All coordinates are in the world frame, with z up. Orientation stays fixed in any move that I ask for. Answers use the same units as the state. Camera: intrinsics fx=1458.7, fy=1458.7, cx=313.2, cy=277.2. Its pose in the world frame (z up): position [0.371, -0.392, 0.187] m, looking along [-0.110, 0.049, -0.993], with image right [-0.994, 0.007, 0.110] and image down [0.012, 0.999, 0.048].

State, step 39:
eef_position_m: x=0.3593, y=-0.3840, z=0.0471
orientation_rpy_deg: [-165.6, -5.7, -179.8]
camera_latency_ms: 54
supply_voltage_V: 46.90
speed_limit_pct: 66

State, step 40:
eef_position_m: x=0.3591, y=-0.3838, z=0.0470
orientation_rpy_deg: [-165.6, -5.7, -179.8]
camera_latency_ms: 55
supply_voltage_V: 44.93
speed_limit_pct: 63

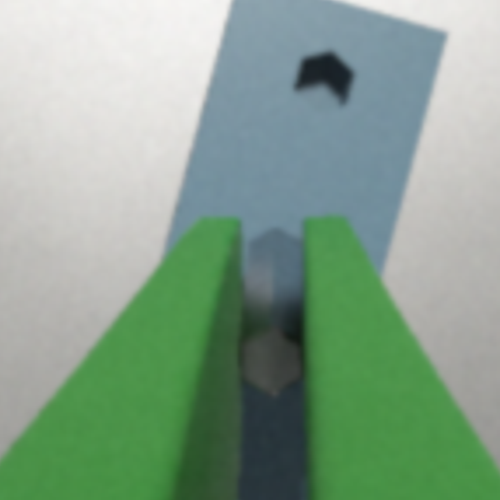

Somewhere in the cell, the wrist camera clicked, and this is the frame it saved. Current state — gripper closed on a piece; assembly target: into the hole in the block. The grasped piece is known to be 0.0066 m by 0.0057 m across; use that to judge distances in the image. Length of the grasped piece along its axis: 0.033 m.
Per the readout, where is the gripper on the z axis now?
0.0470 m

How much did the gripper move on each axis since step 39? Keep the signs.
x=-0.0002, y=0.0002, z=-0.0001
